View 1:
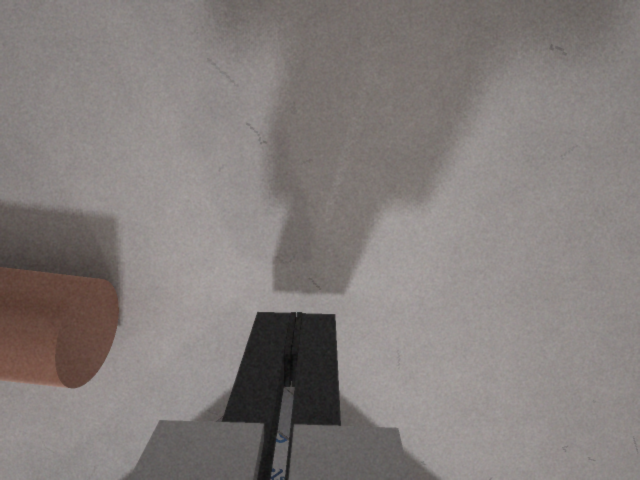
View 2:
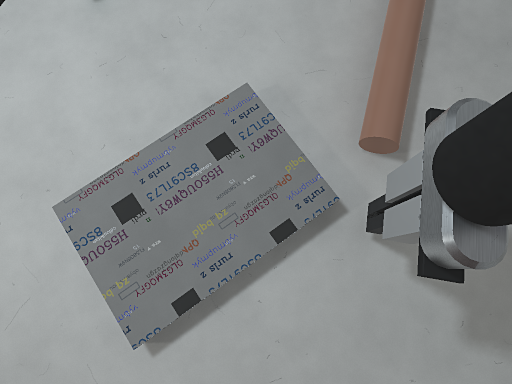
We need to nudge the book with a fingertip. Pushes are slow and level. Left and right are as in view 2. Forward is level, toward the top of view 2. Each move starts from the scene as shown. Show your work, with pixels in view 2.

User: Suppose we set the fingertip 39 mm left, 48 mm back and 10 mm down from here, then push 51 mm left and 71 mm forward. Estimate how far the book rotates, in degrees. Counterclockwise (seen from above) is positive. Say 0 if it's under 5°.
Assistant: Center of mass: [198, 205]
Path: [329, 274] to [269, 194]
Looking along the push, its line passes 59 mm right of the center of mass.
Pushing on the right turns it counterclockwise.
Answer: 19

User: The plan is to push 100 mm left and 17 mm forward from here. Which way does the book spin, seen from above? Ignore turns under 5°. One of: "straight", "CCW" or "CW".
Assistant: Center of mass: [198, 205]
Path: [373, 218] to [258, 199]
Looking along the push, its line passes 14 mm right of the center of mass.
Pushing on the right turns it counterclockwise.
Answer: CCW

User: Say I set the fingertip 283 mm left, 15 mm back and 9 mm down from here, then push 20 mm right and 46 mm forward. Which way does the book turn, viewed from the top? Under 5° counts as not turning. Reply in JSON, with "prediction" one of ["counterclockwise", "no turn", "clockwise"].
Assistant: Center of mass: [198, 205]
Path: [53, 237] to [82, 187]
Looking along the push, its line passes 107 mm left of the center of mass.
Pushing on the left turns it clockwise.
Answer: {"prediction": "clockwise"}

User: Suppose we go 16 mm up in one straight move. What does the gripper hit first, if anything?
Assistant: Path of the gripper's tip: [373, 218] to [380, 216]
Height above the table: 15 mm to 30 mm
Nothing is in the way.
Answer: Nothing

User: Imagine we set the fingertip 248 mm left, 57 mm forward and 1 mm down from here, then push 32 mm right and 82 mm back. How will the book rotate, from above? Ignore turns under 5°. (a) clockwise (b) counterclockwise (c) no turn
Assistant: Center of mass: [198, 205]
Path: [97, 157] to [123, 247]
Looking along the push, its line passes 71 mm right of the center of mass.
Pushing on the right turns it counterclockwise.
Answer: b

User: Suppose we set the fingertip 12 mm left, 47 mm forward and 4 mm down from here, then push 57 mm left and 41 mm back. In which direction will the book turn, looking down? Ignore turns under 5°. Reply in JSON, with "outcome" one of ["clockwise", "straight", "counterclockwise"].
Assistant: Center of mass: [198, 205]
Path: [355, 168] to [293, 212]
Looking along the push, its line passes 55 mm left of the center of mass.
Pushing on the left turns it clockwise.
Answer: {"outcome": "clockwise"}
